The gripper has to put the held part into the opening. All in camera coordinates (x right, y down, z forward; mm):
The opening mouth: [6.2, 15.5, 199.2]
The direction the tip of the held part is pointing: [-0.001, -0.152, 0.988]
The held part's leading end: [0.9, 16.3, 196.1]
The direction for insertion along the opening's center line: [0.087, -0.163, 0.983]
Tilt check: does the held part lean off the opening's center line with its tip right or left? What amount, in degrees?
Left, 5°
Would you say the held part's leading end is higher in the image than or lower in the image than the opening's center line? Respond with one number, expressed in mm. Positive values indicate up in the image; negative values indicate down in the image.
0
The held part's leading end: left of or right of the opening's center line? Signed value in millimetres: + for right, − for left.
-5
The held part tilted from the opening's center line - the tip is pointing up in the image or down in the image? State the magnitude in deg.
Down, 1°
